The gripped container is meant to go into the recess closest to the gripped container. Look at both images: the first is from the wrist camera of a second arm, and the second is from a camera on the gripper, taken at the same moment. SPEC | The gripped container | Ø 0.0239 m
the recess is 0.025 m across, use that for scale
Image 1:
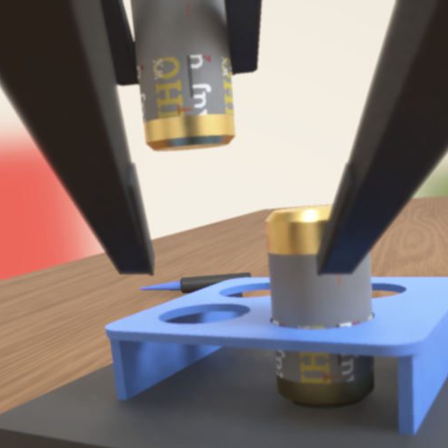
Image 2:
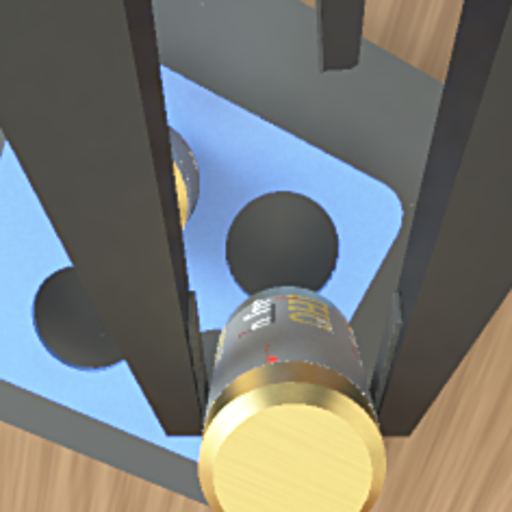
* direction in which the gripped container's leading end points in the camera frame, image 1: [0.08, 0.97, 0.22]
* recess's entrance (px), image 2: x=282, y=251
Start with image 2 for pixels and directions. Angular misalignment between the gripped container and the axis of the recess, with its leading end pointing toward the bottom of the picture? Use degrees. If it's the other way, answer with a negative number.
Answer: 0
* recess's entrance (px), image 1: x=204, y=313
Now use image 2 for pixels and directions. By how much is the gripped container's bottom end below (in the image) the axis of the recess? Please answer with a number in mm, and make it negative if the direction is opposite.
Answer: 7.1
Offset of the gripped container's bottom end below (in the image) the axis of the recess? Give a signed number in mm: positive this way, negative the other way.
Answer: 7.1
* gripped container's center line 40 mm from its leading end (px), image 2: x=291, y=455
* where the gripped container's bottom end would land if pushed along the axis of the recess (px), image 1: x=206, y=307
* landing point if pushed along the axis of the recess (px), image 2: x=282, y=284
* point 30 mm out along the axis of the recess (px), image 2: x=285, y=289
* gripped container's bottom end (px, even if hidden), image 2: x=286, y=351
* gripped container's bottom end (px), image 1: x=191, y=147
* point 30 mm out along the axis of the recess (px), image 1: x=193, y=200
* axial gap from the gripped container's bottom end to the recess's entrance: 43.6 mm
